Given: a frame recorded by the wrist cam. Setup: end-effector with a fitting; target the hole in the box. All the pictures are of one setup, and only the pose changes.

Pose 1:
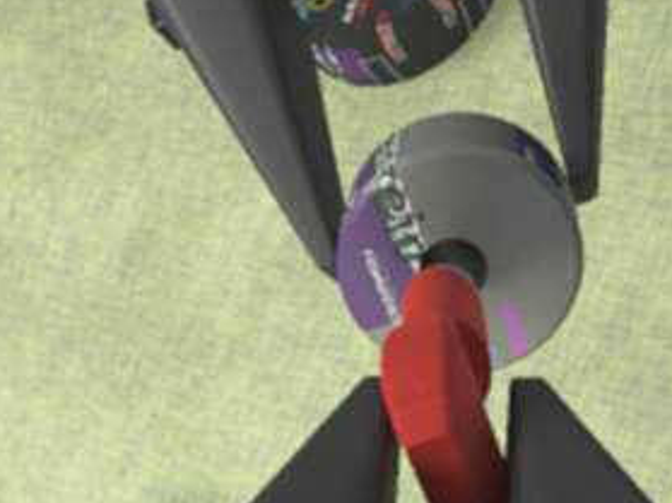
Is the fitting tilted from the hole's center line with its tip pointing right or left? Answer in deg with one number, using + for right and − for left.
-1
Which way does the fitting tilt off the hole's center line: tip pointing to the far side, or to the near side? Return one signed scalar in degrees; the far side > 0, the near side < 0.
9
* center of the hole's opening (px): (453, 271)

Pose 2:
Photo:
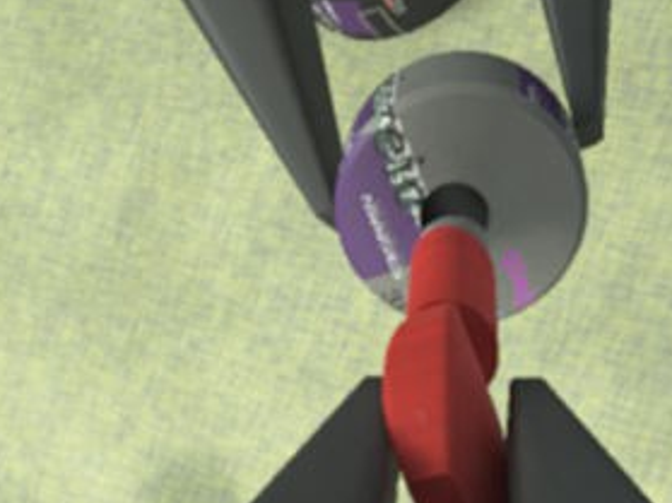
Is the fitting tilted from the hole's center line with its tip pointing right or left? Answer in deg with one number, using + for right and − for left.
0
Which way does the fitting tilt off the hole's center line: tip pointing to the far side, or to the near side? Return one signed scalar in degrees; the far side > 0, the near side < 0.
0
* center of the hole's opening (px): (454, 217)

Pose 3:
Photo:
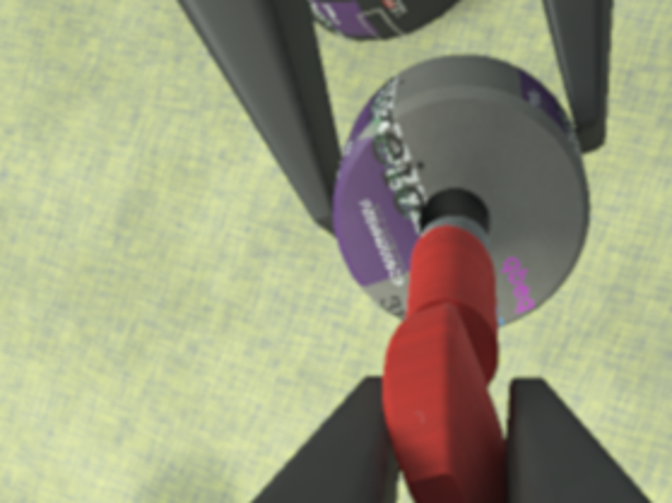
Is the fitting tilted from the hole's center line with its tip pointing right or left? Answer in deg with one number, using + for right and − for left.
0
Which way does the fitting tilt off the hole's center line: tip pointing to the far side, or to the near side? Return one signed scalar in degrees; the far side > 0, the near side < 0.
0
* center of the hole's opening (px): (454, 223)

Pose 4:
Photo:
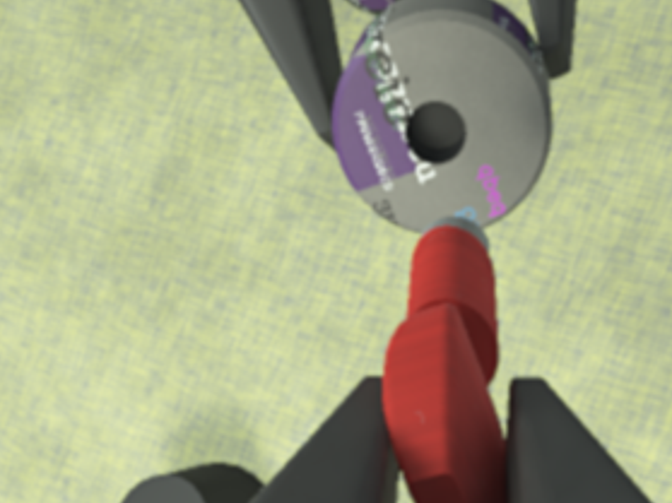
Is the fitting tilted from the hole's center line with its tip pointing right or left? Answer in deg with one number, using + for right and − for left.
-2
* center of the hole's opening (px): (435, 133)

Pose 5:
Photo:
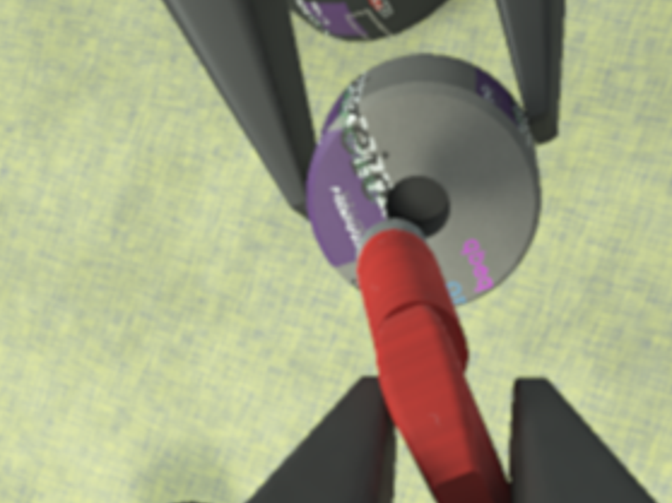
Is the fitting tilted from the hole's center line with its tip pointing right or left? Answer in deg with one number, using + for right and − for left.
-11
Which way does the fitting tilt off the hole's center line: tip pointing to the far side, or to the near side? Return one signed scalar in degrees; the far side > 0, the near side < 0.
2
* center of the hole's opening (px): (417, 208)

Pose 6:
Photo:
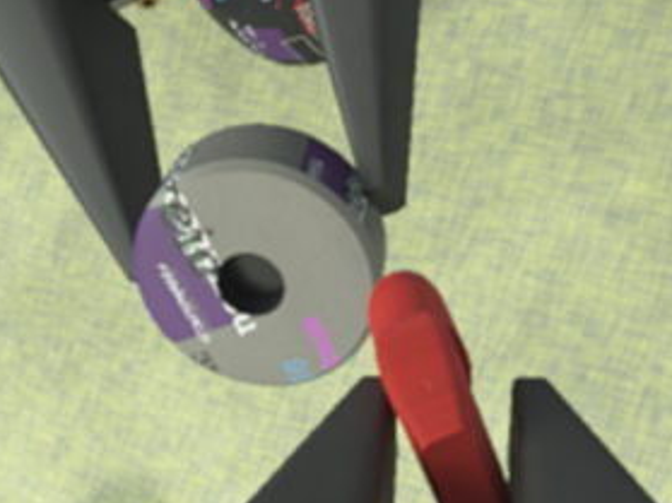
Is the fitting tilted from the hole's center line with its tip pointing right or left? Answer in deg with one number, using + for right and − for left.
-5
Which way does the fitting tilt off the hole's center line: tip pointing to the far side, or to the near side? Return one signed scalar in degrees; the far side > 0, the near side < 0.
14
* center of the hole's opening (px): (250, 285)

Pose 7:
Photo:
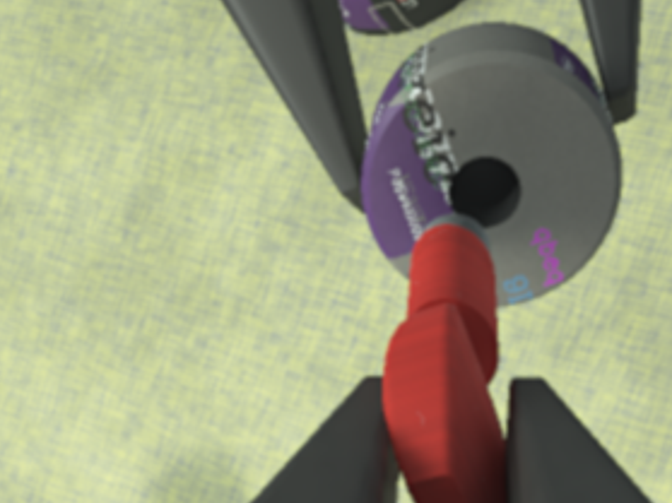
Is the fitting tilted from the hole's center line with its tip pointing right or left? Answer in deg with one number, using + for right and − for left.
0
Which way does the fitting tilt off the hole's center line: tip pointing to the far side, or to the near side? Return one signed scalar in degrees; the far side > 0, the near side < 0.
-1
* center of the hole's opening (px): (484, 193)

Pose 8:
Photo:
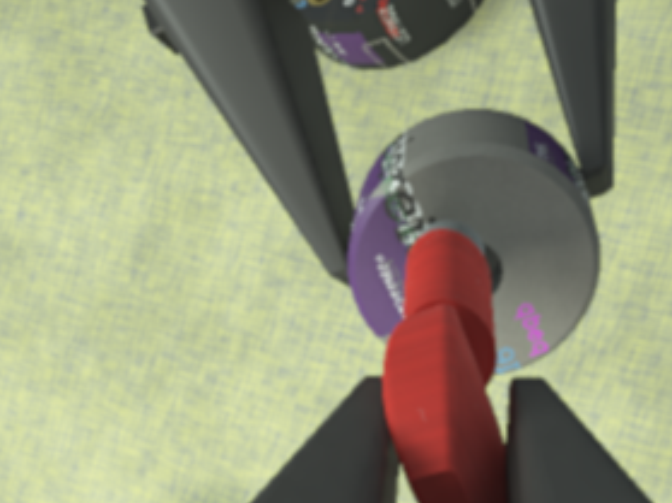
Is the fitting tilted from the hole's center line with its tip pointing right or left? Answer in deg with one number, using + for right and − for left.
-1
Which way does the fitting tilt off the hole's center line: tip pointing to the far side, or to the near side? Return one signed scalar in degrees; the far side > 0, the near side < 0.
0
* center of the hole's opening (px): (467, 273)
